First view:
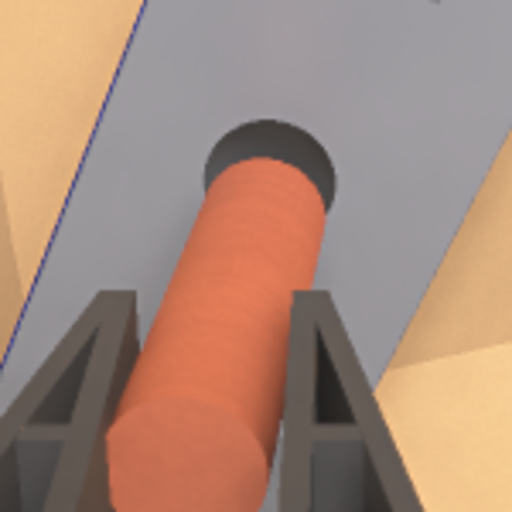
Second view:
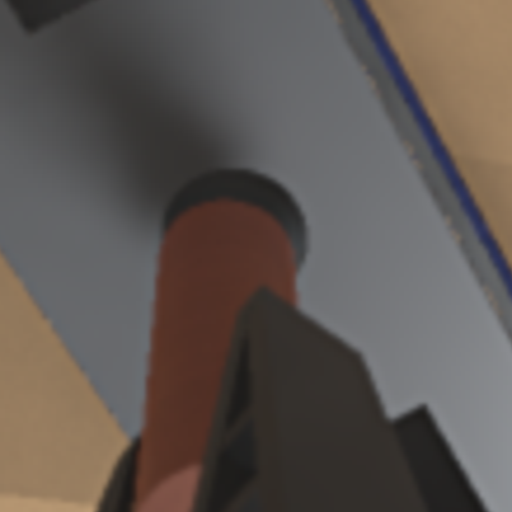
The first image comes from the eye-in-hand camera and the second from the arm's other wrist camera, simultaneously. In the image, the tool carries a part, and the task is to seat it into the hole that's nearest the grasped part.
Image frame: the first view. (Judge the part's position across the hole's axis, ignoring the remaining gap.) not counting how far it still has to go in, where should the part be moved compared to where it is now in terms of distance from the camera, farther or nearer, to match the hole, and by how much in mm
nearer, 1 mm
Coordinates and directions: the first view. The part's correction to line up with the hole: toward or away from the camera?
Toward
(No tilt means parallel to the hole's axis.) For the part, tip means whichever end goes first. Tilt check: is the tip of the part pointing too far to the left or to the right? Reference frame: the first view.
right
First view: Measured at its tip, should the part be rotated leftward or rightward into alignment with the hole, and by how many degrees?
Leftward, 2°
